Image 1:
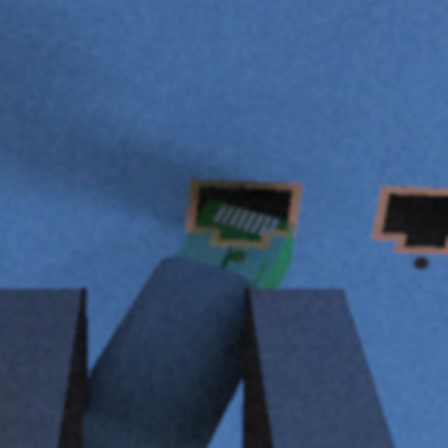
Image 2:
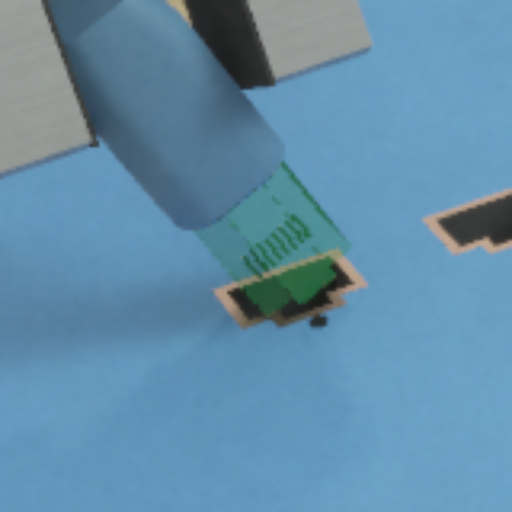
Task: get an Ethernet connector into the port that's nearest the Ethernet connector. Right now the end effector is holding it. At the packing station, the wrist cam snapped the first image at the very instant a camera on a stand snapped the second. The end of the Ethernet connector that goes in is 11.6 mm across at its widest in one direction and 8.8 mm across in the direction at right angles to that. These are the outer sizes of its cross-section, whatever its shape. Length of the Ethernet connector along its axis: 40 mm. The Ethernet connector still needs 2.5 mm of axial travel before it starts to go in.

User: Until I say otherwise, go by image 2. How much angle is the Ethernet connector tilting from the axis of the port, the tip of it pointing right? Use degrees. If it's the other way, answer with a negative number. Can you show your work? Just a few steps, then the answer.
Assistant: Tip at (300, 271)
30 mm back along its center line: (139, 76)
If it were straight, that would be at (247, 25)
The difference has a component of 115.9 px left
At about 10.03 px/mm, that's 115.9 / 10.03 = 11.6 mm
Its back end leans asin(11.6 / 30) = 23° that way, so its tip points right
So: +23
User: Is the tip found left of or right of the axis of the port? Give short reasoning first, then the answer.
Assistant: Tip at (300, 271), port at (290, 288)
Gap along the axis ≈ 2.5 mm
Pushed straight in, it lands at (304, 290)
Its miss has a component of 12.6 px right
Scale that way ≈ 9.41 px/mm
Offset = 12.6 / 9.41 = 1.3 mm
So: right
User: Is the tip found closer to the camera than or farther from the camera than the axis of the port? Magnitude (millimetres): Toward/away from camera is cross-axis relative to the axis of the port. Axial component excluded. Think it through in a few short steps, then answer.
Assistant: Image 2: tip at (300, 271), port at (290, 288)
Image 1: tip at (251, 229), port at (243, 208)
Let g be the gap along the axis, d the offset away from image 2's camera, and s the offset to the right in image 2
s ≈ 1.3 mm
In image 2 it looks 1.5 mm out along the axis: 0.86 g + 0.52 d = 1.5
In image 1 it looks 2.8 mm out along the axis: 0.68 g - 0.68 d + 0.27 s = 2.8
Solving: g = 2.4 mm, d = -1.2 mm
So: closer, 1.2 mm
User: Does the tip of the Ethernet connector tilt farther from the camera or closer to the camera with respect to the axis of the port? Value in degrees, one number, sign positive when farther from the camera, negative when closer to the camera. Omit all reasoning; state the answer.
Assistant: +4
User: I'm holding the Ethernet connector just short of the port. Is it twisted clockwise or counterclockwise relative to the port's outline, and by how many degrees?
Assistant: Counterclockwise, 3 degrees.
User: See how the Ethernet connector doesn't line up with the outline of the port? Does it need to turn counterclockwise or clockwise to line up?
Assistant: clockwise
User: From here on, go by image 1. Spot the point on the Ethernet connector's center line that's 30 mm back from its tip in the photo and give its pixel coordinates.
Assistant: (160, 389)
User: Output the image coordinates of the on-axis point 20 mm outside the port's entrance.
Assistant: (250, 323)
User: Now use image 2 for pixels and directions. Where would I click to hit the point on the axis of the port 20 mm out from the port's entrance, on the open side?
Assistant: (256, 128)
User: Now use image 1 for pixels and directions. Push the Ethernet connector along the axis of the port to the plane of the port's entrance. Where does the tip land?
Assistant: (250, 216)
